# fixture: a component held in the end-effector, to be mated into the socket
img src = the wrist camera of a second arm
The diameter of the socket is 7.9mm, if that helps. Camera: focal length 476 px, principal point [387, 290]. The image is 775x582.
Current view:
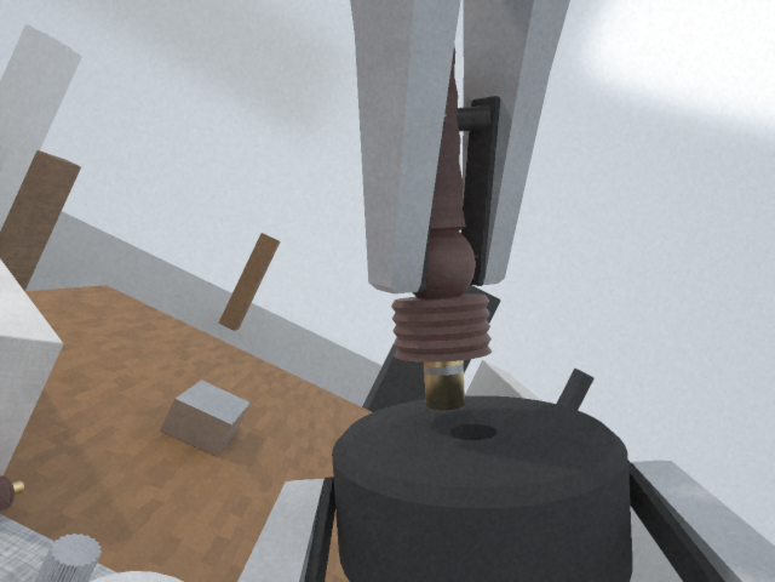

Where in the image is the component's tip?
[445, 404]
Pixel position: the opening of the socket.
[472, 431]
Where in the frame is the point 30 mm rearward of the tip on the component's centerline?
[435, 235]
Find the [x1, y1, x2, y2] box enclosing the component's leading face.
[426, 399, 465, 410]
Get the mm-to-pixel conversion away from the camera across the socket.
2.0
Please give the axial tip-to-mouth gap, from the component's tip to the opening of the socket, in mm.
3.1 mm
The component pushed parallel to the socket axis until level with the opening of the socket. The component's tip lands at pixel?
[446, 422]
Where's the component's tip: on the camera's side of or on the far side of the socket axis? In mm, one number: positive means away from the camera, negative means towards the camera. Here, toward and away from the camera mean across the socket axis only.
5.4
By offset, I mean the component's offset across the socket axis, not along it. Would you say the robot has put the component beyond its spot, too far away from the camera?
Yes
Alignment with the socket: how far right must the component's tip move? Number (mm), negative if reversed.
4.3
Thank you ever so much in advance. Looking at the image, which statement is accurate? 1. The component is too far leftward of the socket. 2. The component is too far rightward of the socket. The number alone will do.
1
